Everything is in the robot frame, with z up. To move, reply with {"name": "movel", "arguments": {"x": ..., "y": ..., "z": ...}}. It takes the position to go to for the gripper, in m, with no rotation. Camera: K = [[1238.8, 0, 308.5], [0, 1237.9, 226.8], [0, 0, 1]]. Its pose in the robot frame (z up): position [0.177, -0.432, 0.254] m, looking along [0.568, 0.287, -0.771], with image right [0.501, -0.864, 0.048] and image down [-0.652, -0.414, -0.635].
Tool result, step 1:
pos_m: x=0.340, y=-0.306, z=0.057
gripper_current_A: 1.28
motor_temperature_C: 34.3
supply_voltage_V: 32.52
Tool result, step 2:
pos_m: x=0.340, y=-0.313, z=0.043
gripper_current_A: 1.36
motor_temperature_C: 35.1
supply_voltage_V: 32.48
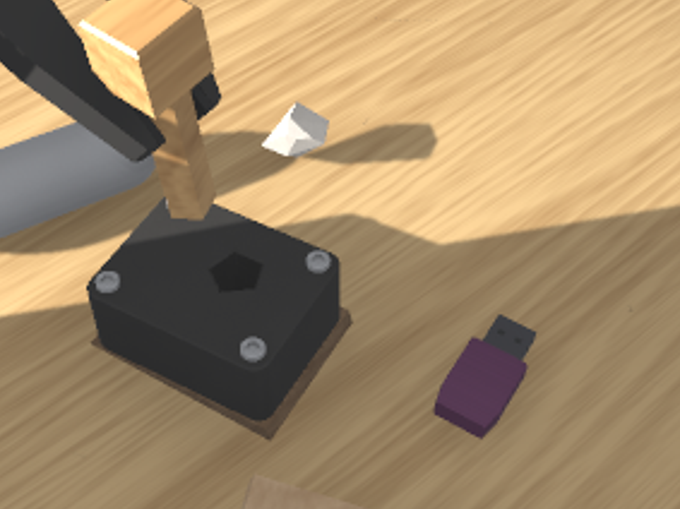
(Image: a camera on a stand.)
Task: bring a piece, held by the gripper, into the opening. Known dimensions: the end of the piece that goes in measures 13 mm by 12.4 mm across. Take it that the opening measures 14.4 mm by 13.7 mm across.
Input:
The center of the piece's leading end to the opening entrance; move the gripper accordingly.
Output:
{"name": "movel", "arguments": {"x": 0.344, "y": -0.324, "z": 0.017}}
